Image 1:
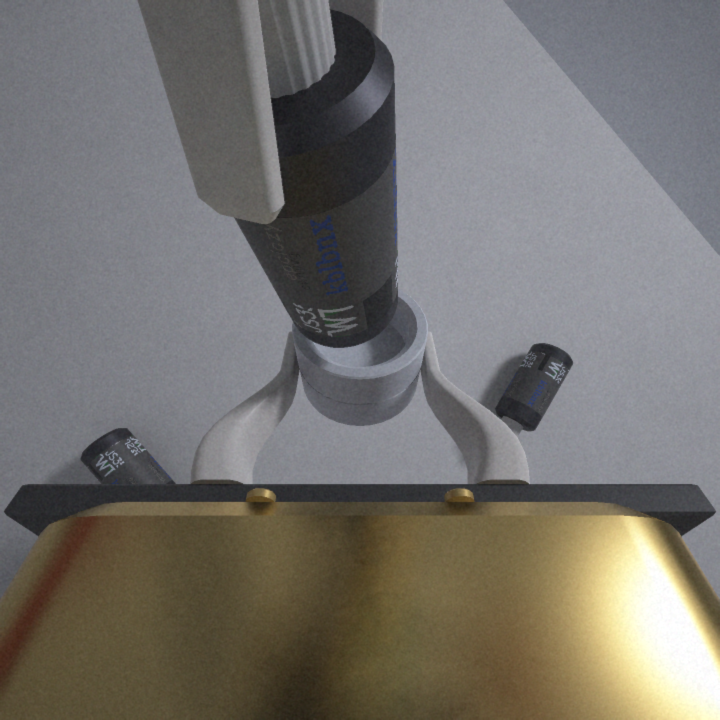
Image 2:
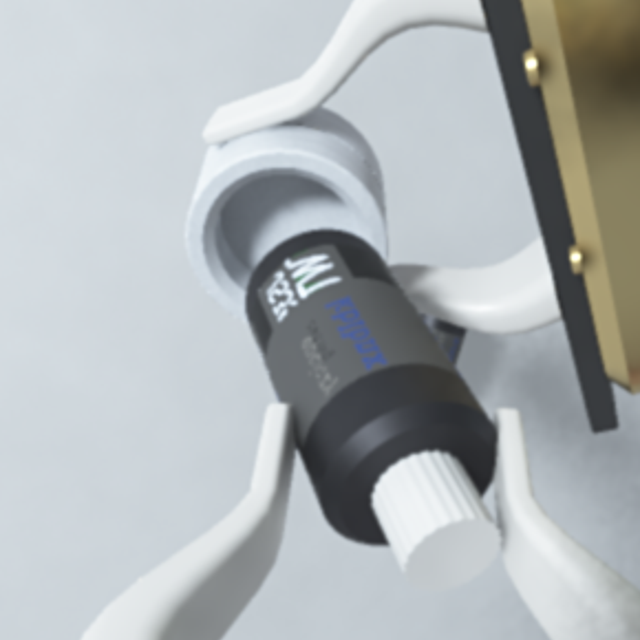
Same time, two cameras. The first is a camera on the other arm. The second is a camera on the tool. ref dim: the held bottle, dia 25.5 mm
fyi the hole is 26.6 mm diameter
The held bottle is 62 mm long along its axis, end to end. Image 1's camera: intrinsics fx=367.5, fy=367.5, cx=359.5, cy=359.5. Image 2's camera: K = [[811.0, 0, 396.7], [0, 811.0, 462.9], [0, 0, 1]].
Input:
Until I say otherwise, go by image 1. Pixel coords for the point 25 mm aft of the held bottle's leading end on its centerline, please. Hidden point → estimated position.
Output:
[323, 226]
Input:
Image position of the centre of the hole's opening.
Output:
[359, 323]
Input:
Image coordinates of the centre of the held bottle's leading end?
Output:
[344, 302]
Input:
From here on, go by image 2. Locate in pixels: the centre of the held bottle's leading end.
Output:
[315, 292]
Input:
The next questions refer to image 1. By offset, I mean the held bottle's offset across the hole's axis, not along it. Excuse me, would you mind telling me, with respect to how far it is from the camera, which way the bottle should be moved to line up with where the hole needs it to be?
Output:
Farther from the camera
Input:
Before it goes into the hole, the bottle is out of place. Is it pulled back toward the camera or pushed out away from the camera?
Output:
Pulled back
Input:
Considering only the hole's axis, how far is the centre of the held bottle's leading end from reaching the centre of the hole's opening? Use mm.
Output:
11 mm
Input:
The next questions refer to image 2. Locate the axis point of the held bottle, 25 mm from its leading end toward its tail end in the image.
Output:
[359, 375]
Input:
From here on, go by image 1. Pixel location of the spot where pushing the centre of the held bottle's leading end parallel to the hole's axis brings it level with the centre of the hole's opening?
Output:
[345, 334]
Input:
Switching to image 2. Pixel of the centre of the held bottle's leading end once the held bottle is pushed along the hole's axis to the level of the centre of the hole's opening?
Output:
[317, 259]
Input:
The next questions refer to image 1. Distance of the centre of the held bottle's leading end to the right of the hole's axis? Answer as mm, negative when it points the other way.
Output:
-4
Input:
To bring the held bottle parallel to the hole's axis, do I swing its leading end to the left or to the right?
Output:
Left
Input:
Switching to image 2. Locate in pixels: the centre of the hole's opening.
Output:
[288, 250]
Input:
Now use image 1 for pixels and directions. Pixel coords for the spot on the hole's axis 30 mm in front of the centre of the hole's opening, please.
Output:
[359, 219]
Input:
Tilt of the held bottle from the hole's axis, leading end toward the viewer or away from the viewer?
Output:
Away
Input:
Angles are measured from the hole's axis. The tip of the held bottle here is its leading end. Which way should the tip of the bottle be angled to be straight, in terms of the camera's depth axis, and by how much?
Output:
Toward the camera, 16°
